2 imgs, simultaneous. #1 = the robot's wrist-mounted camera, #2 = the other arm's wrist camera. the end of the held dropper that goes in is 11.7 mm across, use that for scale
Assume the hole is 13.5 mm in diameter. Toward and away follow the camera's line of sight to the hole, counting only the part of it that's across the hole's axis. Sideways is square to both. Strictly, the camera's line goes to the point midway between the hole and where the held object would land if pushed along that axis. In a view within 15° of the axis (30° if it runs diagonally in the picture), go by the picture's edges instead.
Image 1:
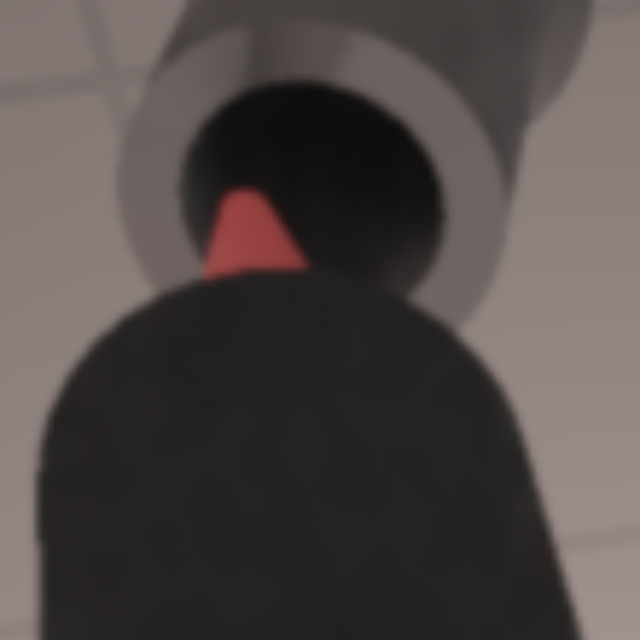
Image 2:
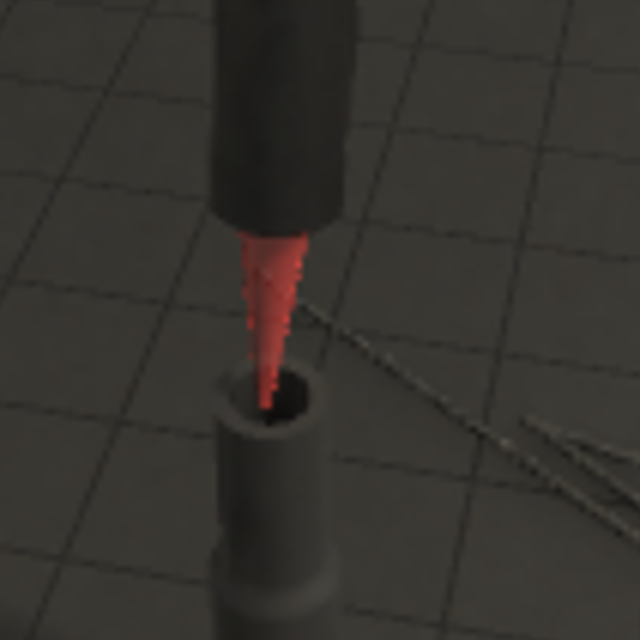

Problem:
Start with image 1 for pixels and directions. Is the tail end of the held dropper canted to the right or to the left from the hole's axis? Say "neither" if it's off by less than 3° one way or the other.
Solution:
Right

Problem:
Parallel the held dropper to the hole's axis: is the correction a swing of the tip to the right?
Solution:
Yes
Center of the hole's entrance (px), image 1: [313, 204]
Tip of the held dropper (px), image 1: [245, 213]
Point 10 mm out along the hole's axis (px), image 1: [292, 267]
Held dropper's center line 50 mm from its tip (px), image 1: [306, 598]
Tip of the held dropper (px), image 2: [263, 402]
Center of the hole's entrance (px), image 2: [270, 395]
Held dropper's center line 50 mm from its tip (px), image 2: [279, 131]
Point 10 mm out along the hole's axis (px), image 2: [269, 352]
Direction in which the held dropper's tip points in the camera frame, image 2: [-0.07, 0.82, 0.57]
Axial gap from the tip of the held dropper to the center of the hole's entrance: 1 mm
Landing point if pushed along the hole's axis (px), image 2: [263, 408]
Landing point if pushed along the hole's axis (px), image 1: [248, 204]

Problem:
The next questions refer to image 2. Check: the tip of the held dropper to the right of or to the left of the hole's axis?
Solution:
Left
